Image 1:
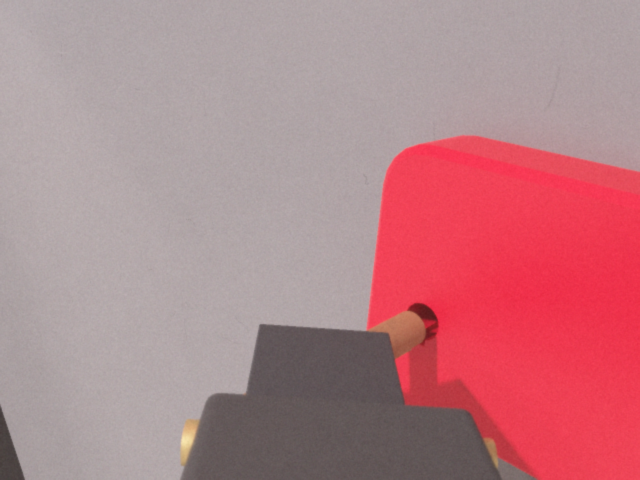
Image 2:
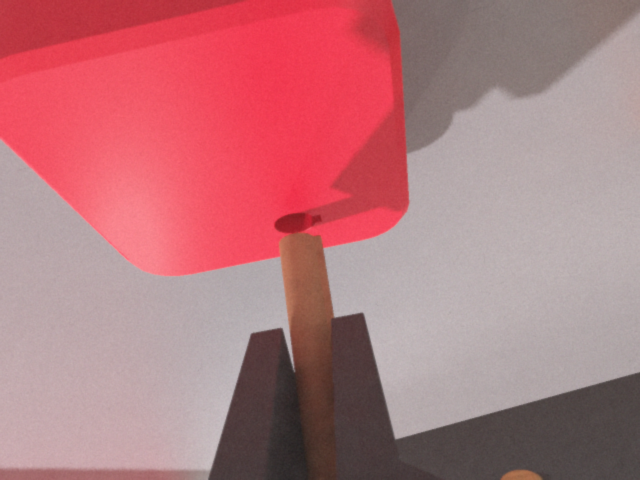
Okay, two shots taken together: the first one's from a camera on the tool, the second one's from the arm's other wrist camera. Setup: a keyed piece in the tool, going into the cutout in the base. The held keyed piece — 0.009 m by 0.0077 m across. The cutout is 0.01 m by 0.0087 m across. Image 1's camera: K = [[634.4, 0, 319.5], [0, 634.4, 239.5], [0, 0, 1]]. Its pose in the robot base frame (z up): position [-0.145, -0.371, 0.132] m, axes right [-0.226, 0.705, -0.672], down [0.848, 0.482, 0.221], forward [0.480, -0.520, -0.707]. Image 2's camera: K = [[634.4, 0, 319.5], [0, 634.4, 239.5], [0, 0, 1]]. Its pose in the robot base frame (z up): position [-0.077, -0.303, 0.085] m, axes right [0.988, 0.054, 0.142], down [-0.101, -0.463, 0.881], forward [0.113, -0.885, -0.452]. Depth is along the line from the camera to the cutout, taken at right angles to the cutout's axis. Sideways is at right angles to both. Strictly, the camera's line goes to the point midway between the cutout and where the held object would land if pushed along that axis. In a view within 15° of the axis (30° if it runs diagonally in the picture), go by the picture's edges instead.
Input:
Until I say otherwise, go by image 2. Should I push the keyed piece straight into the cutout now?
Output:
Yes. It's lined up and straight, so slide it straight in.
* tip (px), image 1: (411, 327)
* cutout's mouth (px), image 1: (421, 321)
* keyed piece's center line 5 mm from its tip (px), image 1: (398, 334)
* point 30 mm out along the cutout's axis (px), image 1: (333, 370)
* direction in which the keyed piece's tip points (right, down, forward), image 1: [0.67, -0.22, 0.71]
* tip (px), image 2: (297, 240)
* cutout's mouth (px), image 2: (294, 223)
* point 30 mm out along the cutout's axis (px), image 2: (314, 360)
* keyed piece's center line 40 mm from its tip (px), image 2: (324, 437)
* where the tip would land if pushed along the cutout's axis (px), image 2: (294, 223)
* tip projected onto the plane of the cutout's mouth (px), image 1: (421, 321)
